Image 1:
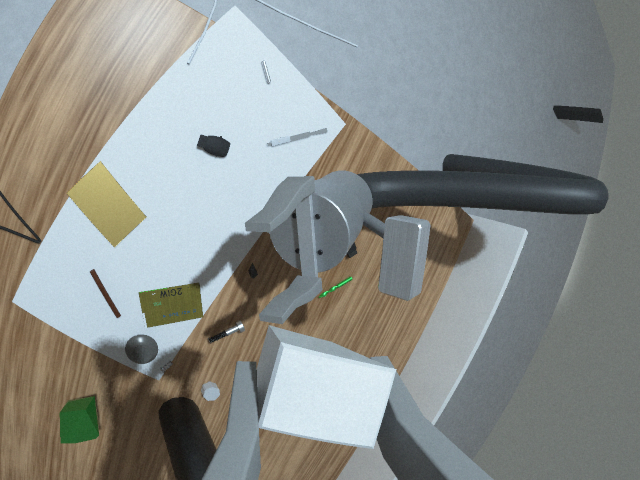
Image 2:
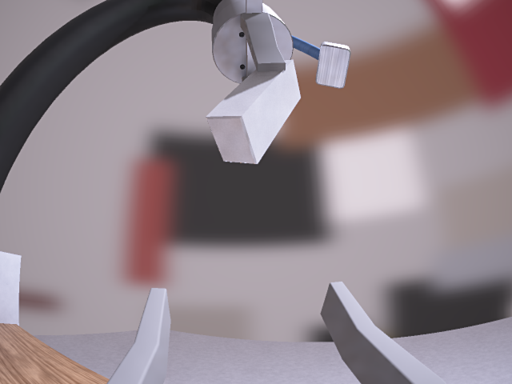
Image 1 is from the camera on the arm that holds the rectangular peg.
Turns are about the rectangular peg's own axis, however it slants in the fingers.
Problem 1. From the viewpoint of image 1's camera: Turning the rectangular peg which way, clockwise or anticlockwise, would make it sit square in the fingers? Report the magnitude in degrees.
16° anticlockwise
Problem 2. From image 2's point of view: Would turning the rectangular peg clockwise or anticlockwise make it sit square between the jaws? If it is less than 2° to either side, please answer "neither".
Clockwise
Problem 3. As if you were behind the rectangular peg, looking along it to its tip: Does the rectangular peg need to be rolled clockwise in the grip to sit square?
No
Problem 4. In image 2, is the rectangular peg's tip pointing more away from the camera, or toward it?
Toward
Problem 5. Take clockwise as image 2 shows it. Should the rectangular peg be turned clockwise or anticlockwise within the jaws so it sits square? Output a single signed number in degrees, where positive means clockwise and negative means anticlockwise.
16
